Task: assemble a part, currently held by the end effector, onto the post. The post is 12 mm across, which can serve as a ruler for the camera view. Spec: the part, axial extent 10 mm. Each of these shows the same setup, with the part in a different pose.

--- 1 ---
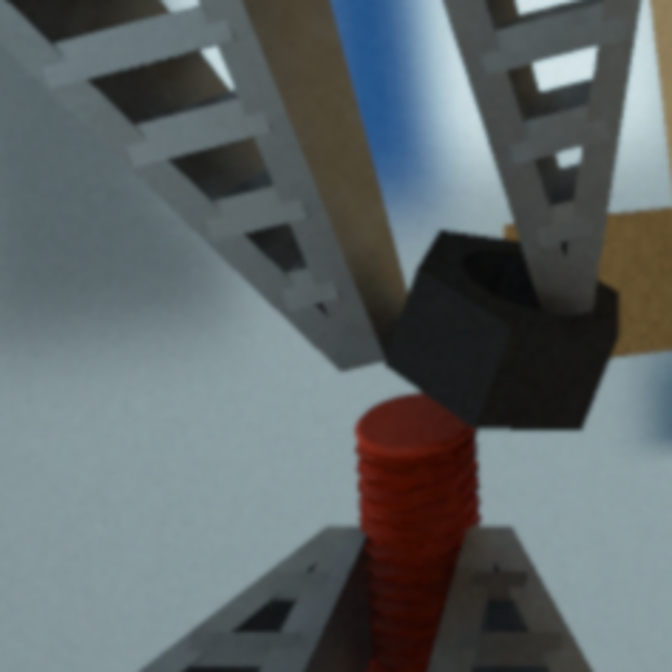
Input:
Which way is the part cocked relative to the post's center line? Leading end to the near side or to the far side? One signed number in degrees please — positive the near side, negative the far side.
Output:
-4
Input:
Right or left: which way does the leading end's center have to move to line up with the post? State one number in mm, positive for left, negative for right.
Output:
+7.3
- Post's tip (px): (416, 418)
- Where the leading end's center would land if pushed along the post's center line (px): (491, 409)
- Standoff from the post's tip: 3.8 mm

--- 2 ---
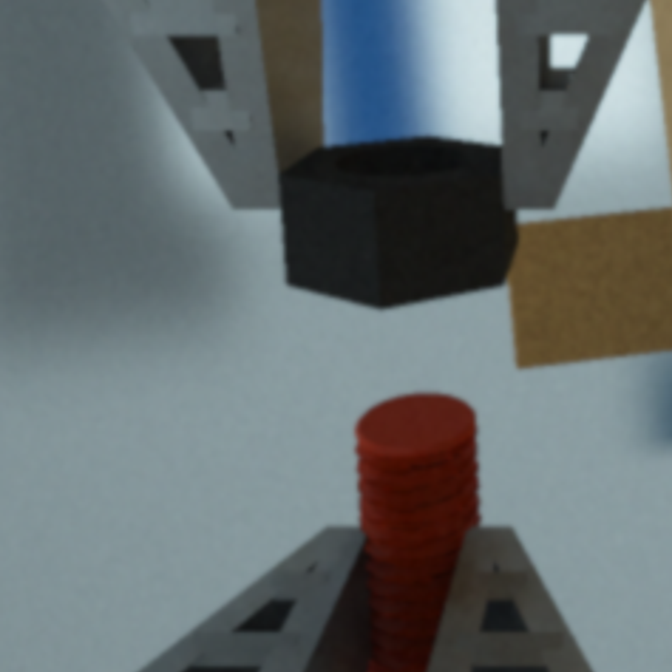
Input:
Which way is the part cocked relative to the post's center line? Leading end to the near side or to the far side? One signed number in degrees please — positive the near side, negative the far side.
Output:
0
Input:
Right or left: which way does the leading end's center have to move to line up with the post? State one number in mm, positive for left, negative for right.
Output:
0.0
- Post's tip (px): (416, 418)
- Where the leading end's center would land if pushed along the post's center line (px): (416, 418)
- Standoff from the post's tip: 15.5 mm

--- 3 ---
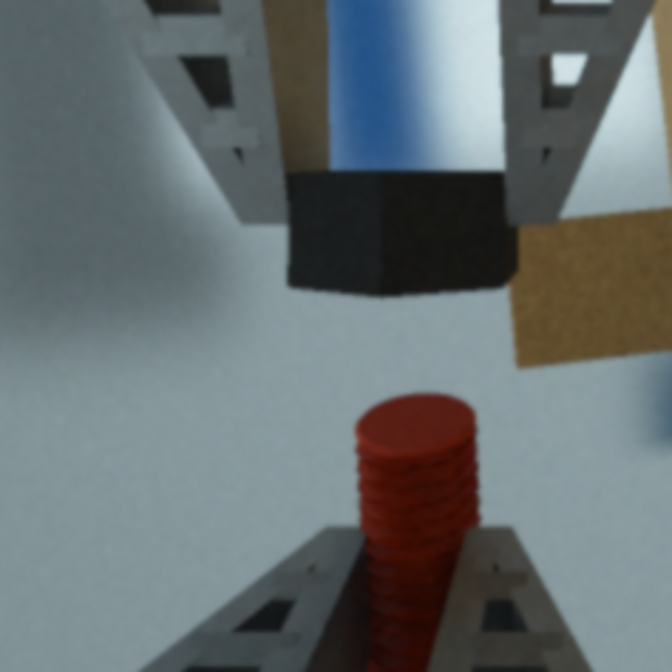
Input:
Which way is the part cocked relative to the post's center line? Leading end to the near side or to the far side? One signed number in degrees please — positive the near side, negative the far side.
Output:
+12
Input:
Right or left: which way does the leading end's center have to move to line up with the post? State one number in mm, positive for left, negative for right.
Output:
0.0
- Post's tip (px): (416, 418)
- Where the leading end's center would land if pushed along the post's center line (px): (416, 418)
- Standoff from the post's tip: 14.0 mm

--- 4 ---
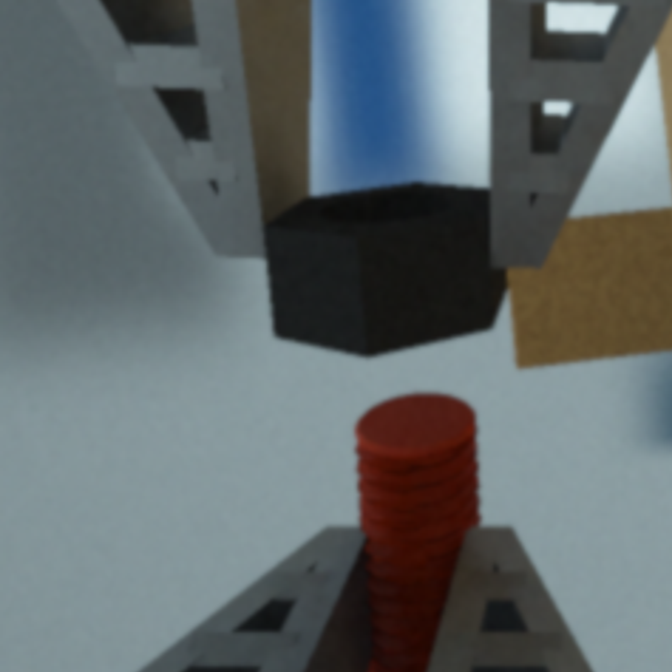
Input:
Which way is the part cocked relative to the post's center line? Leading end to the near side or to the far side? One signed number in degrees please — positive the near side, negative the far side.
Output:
+3
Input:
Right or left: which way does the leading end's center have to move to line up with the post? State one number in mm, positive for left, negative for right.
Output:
-1.2
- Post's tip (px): (416, 418)
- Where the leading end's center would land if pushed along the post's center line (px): (403, 426)
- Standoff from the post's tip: 11.4 mm

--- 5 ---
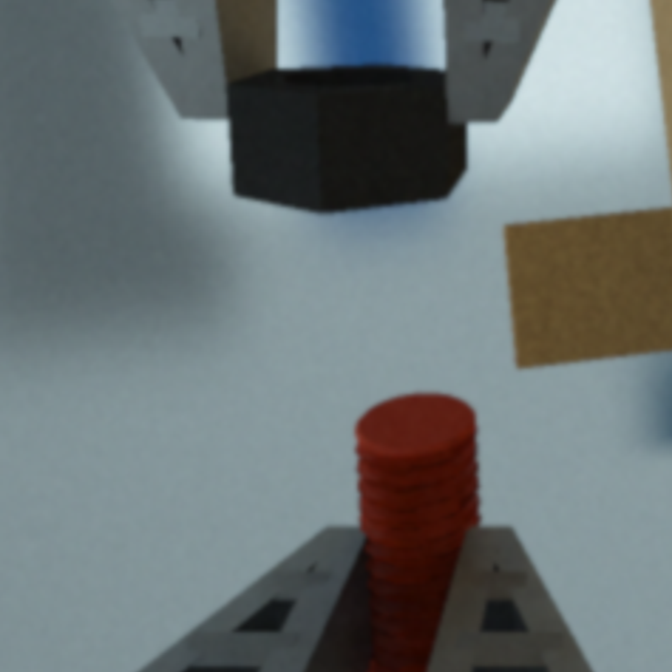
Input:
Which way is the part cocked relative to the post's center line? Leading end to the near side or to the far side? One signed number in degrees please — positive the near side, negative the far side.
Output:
+1
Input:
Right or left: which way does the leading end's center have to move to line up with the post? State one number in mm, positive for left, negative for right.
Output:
-4.3
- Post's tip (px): (416, 418)
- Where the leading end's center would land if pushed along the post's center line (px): (369, 405)
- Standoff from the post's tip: 22.7 mm

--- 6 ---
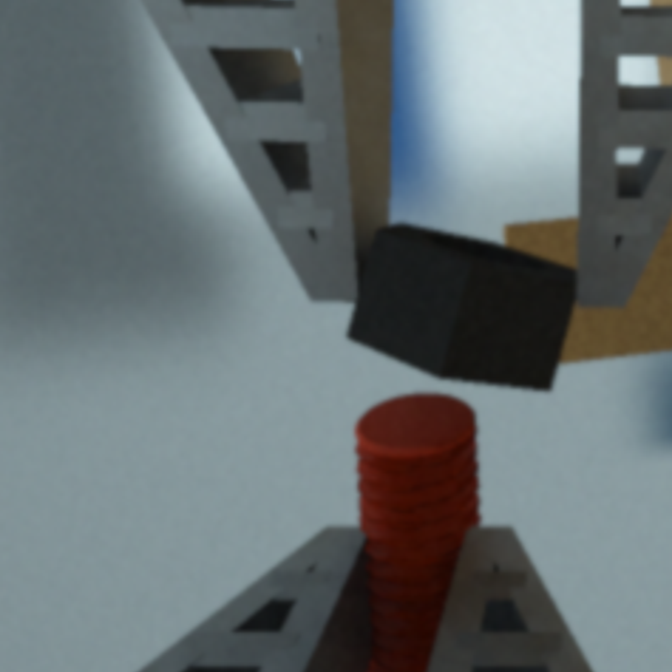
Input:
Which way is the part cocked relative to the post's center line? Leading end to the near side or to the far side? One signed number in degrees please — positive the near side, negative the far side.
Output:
+11
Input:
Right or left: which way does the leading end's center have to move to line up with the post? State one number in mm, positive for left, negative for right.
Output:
+4.1
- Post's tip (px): (416, 418)
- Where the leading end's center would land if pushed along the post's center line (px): (458, 414)
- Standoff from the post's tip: 6.3 mm

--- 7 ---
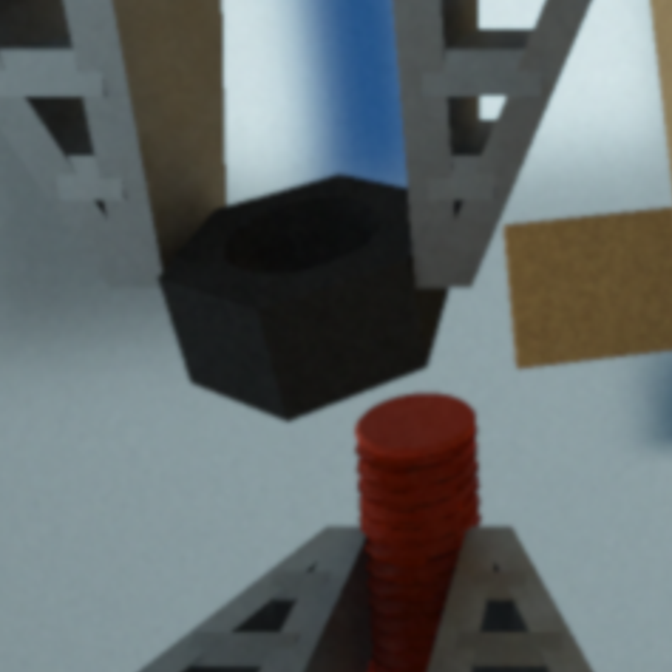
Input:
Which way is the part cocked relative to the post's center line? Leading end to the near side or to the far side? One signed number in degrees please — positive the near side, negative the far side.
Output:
-10
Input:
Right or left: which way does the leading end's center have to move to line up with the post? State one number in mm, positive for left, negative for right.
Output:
-7.3
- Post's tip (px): (416, 418)
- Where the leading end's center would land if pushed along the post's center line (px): (336, 465)
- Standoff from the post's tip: 12.0 mm

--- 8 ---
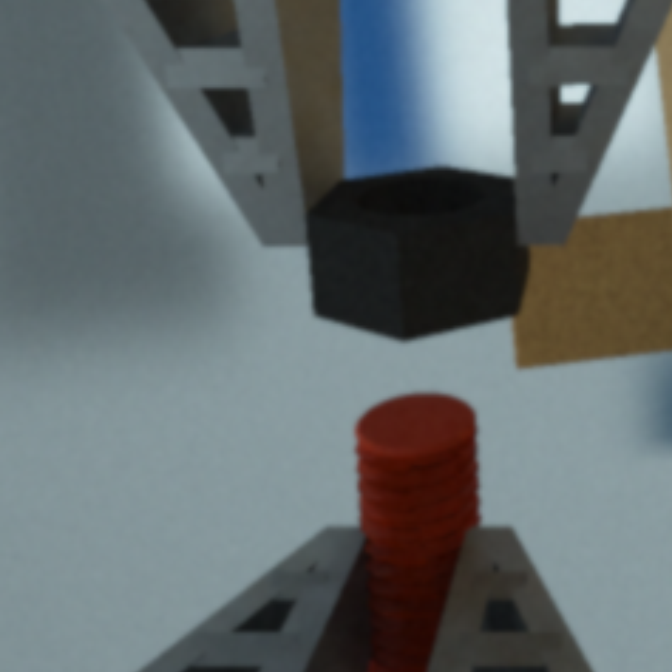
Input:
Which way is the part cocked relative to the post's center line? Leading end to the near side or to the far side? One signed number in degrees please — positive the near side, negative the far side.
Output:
-2
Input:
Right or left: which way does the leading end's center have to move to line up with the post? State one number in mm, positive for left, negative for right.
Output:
+1.6
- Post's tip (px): (416, 418)
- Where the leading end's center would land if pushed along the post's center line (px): (432, 396)
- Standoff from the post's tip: 10.9 mm
